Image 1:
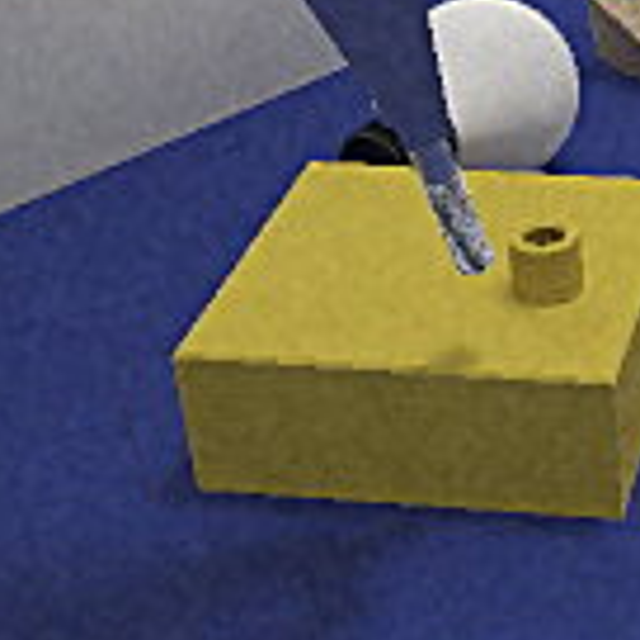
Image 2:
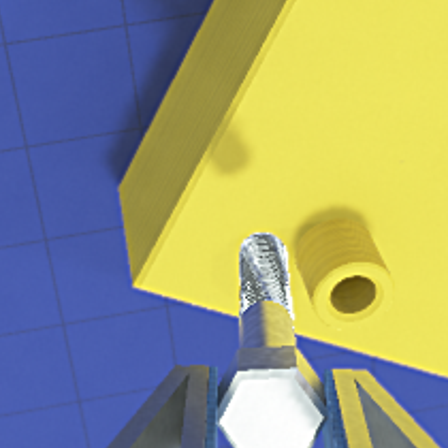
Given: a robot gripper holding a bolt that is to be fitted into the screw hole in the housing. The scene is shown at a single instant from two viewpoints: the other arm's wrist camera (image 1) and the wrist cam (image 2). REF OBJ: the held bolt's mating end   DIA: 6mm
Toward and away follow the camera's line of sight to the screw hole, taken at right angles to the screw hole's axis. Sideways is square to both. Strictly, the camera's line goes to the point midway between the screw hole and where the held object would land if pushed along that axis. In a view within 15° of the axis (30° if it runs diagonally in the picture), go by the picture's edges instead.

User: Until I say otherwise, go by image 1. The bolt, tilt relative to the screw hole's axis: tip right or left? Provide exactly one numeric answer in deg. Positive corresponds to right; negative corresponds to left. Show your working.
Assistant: Tip at [475, 262]
20 mm back along its center line: [436, 168]
If it were straight, that would be at [463, 146]
The difference has a component of 28.4 px left
At about 6.9 px/mm, that's 28.4 / 6.9 = 4.1 mm
Its tail end leans asin(4.1 / 20) = 12° that way, so its tip points right
Answer: 12

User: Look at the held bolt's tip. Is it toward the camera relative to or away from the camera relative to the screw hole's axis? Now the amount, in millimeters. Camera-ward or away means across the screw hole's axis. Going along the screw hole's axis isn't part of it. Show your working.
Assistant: Image 1: tip at [475, 262], screw hole at [543, 232]
Image 2: tip at [262, 252], screw hole at [354, 298]
Let g be the gap along the axis, d the offset away from image 1's camera, and s the offset to the right in image 1
s ≈ -11.0 mm
In image 1 it looks -3.7 mm out along the axis: 0.87 g + 0.5 d + 0.01 s = -3.7
In image 2 it looks -8.3 mm across the axis (right is positive): 0.85 d - 0.52 s = -8.3
Solving: g = 5.4 mm, d = -16.5 mm
Answer: toward, 16.5 mm

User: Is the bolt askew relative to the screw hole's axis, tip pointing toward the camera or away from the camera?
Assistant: away
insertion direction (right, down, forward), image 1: [0.00, 0.86, 0.50]
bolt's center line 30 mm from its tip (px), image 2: [269, 378]
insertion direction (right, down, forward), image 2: [-0.13, -0.43, 0.89]
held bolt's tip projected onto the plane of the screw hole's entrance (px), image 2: [254, 228]
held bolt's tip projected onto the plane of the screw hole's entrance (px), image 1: [478, 291]
